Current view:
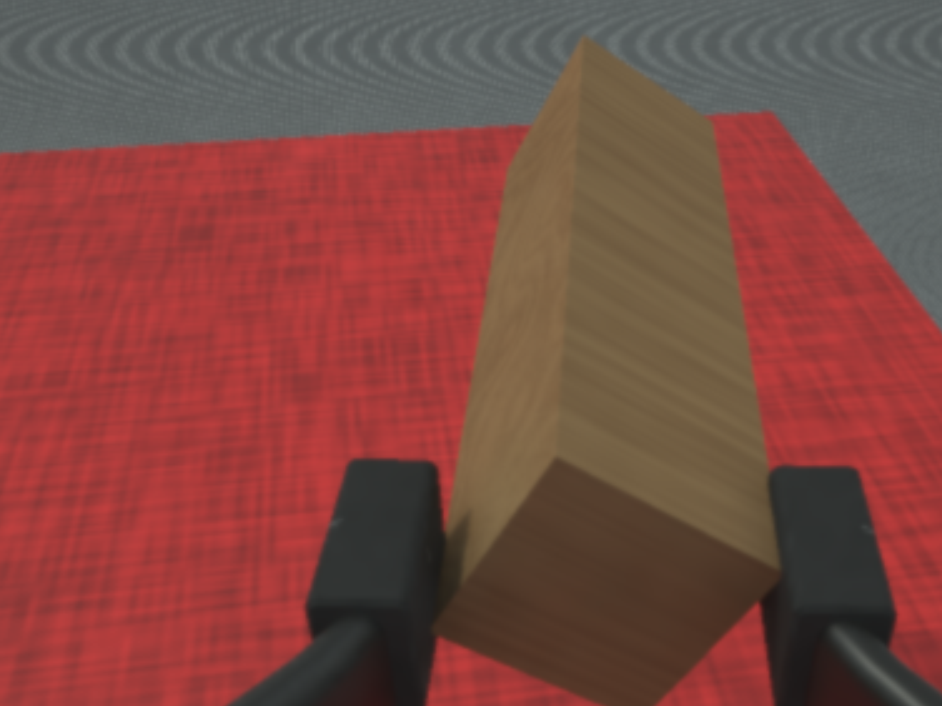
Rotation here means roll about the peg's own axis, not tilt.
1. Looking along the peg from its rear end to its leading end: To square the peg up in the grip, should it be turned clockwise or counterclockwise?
counterclockwise

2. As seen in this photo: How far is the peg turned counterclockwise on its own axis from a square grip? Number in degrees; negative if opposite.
-31

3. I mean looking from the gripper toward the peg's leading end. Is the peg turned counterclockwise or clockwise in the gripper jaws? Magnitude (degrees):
clockwise, 31 degrees

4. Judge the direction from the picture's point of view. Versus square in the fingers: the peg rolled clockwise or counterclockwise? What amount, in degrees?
clockwise, 31 degrees
